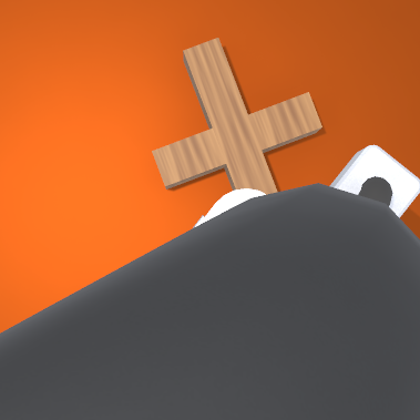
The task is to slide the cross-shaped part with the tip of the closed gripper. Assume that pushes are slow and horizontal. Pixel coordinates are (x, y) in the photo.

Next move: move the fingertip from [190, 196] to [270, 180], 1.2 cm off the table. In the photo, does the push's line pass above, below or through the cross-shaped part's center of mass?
Below it

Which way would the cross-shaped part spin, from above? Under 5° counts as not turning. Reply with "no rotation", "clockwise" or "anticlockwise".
anticlockwise
